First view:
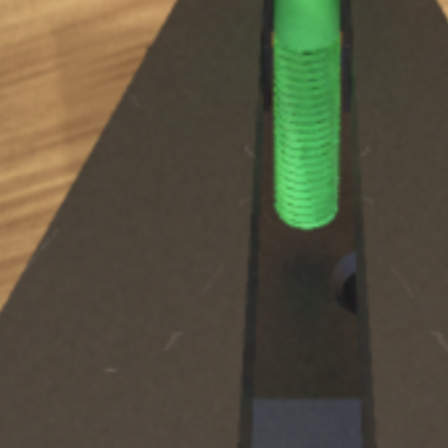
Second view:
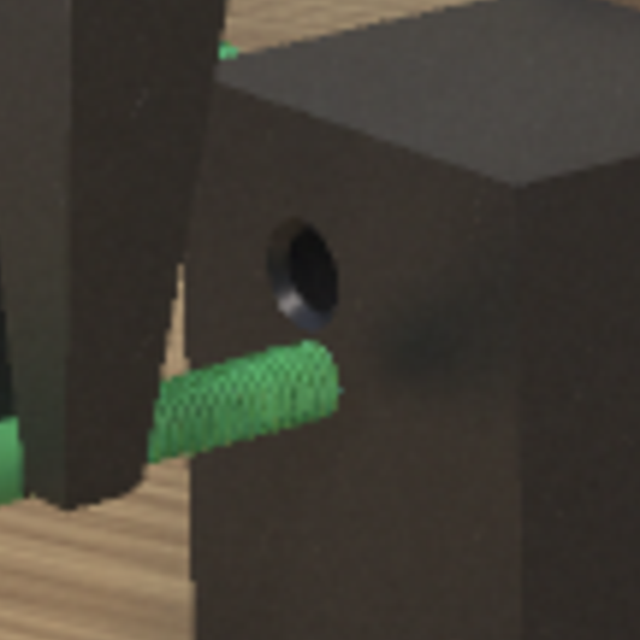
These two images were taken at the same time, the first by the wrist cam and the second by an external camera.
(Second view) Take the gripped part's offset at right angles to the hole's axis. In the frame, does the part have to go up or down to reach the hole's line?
It has to go up in the frame.

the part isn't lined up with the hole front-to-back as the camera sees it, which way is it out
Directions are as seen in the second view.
forward, toward the camera

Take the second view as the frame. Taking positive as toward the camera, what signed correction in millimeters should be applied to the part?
-4.9 mm
